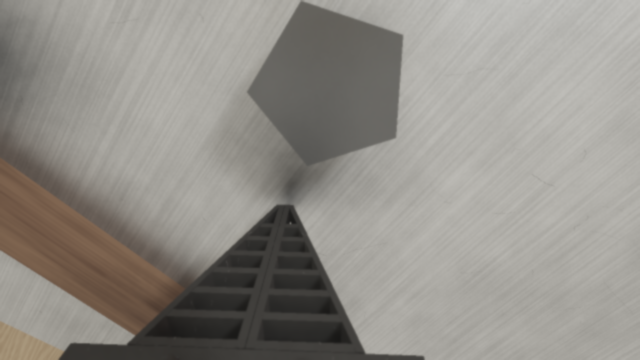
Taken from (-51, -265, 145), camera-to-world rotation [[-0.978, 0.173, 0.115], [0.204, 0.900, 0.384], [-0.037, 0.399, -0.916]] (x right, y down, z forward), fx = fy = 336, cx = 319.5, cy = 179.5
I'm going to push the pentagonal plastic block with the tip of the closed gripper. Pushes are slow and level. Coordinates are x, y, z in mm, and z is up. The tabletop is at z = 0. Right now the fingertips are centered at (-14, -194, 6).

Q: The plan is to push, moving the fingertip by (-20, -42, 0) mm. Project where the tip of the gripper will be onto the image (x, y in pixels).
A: (307, 117)

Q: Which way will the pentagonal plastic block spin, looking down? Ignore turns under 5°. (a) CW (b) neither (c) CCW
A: b

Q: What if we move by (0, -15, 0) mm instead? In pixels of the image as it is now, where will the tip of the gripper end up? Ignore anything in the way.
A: (277, 183)
